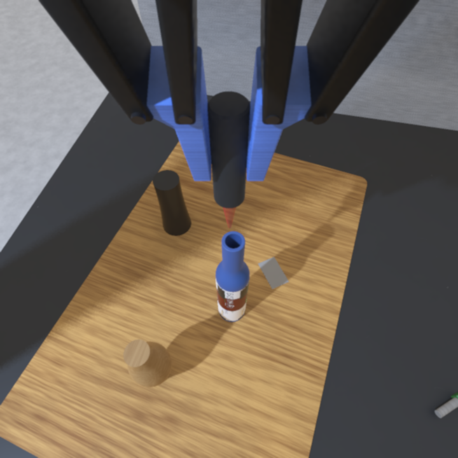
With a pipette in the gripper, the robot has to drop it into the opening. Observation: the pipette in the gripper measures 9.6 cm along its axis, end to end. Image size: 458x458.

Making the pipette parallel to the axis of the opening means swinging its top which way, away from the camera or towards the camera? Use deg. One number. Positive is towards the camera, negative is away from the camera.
-0.5
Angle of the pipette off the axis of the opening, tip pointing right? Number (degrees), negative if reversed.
0.3
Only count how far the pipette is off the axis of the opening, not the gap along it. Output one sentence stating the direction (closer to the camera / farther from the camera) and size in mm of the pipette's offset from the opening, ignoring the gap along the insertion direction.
The pipette is 6.8 mm farther from the camera.
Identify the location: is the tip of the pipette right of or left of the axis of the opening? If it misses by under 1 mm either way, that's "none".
left
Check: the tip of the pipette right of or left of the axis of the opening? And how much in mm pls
left, 2.7 mm
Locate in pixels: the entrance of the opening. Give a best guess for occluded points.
[233, 241]
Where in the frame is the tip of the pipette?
[229, 227]
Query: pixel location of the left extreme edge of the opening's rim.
[224, 240]
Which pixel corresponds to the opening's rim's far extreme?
[233, 233]
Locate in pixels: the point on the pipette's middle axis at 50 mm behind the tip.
[229, 177]
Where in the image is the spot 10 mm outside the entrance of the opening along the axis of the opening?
[233, 233]
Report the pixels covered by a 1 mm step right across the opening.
1.5
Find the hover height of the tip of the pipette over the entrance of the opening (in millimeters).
6.8 mm
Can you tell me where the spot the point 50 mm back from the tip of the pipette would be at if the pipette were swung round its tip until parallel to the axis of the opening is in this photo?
[229, 177]
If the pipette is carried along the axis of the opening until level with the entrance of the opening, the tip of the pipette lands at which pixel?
[229, 232]
